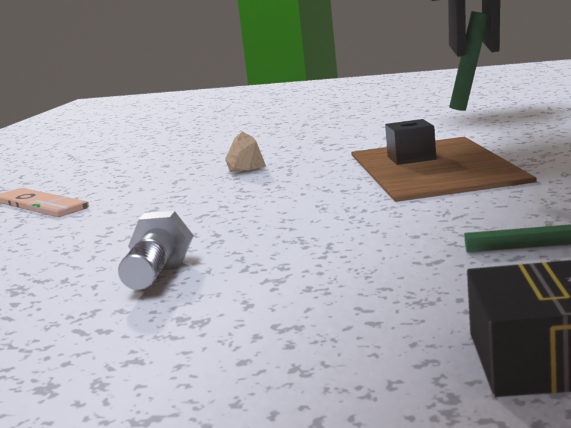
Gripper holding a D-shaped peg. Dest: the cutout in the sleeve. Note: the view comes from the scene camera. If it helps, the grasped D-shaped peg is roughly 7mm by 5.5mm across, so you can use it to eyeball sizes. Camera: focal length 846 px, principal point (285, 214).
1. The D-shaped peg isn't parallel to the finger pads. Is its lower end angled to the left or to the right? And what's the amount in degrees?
Left, 16 degrees
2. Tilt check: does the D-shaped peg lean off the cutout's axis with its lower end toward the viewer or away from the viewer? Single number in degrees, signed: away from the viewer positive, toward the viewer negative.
1
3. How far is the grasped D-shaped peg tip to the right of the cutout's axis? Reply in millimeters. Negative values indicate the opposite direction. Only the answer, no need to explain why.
21.1
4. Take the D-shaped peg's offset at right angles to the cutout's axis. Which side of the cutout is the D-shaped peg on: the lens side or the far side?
the lens side
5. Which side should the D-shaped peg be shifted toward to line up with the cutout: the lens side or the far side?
the far side
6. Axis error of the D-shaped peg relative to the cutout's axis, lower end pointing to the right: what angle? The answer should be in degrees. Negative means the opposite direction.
-16
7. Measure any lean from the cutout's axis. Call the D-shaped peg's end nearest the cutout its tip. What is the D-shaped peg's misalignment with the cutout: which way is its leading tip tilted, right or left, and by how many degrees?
Left, 16 degrees
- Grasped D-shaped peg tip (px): (457, 108)
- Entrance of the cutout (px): (409, 124)
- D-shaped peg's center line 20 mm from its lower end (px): (468, 60)
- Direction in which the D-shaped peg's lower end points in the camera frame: [-0.16, 0.93, 0.33]
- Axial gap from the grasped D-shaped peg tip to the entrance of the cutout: 12.4 mm
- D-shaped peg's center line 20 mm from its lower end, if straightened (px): (454, 59)
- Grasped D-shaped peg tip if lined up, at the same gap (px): (407, 97)
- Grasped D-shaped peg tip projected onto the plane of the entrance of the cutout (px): (459, 138)
